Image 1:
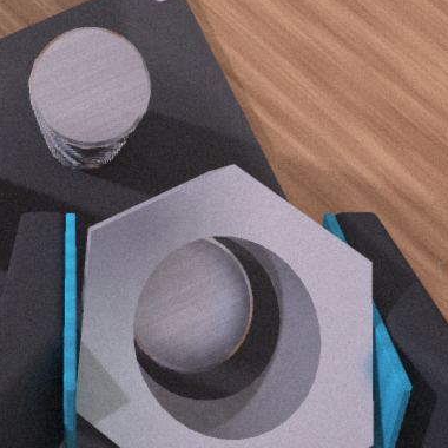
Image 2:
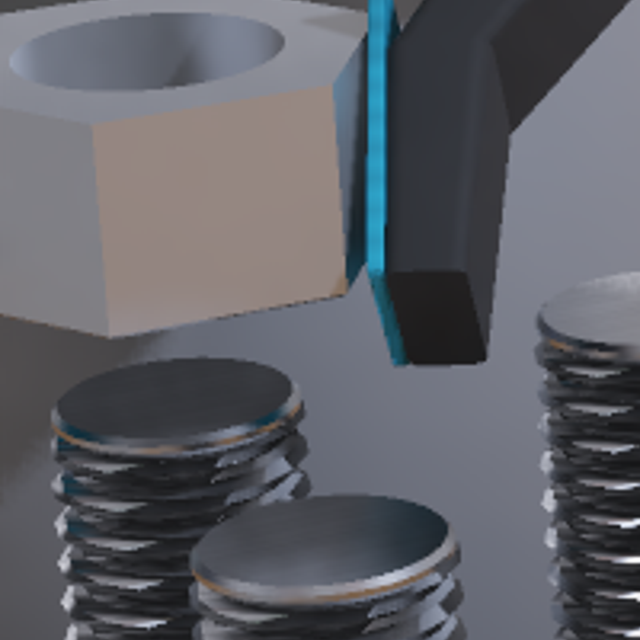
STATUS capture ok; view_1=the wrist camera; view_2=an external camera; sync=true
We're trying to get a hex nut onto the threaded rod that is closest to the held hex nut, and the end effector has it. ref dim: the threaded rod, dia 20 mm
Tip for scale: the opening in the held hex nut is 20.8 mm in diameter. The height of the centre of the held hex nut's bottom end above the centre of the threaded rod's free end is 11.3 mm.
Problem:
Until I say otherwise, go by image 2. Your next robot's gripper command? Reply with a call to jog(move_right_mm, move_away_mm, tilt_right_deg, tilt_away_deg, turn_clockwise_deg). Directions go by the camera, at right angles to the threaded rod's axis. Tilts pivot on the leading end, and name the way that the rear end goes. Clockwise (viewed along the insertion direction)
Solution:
jog(0.0, -0.4, 0, 0, 0)
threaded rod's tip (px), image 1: x=188, y=300
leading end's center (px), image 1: x=201, y=313
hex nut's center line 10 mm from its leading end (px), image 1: x=215, y=324
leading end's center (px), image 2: x=164, y=259
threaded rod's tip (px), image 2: x=175, y=397
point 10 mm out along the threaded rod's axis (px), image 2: x=165, y=276
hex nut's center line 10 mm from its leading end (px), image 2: x=155, y=137
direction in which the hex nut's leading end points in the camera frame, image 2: [0.01, 0.96, 0.28]
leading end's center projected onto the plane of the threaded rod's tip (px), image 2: x=176, y=395
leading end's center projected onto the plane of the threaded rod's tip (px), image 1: x=188, y=303
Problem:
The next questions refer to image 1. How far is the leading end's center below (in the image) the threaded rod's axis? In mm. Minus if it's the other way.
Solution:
0.4
